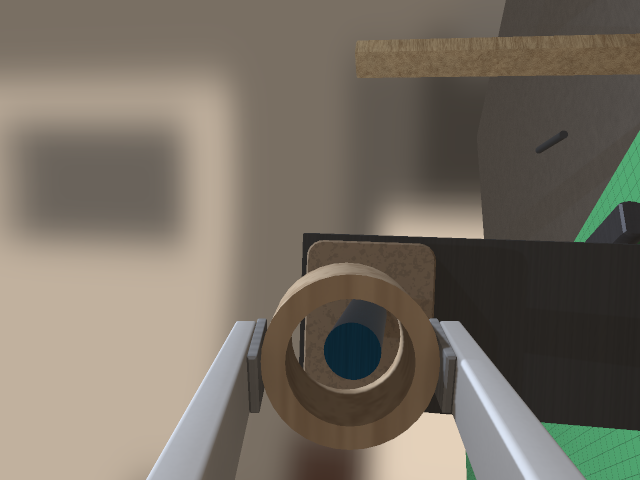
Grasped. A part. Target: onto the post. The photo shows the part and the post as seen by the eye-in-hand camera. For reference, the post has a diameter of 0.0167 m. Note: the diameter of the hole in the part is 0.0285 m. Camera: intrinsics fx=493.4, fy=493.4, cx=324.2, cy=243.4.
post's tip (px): [352, 351]
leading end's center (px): [346, 336]
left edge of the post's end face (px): [323, 350]
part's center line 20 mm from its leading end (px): [349, 360]
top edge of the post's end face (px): [352, 322]
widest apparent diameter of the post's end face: 58 px
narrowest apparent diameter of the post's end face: 56 px
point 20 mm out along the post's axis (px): [344, 371]
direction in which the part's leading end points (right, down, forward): [0.00, -0.08, 1.00]

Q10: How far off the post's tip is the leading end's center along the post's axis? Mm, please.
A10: Can't tell exactly when looking along the axis: probably 2 to 18 mm. A side view would help.
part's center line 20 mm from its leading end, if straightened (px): [336, 356]
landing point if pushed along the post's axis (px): [350, 326]
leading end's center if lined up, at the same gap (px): [347, 363]

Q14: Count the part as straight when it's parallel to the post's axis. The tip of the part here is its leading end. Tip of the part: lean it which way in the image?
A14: Right

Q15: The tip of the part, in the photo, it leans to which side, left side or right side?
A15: left

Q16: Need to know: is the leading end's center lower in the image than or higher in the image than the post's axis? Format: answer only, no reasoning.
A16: higher

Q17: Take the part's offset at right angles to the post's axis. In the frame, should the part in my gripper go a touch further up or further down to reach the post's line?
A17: down
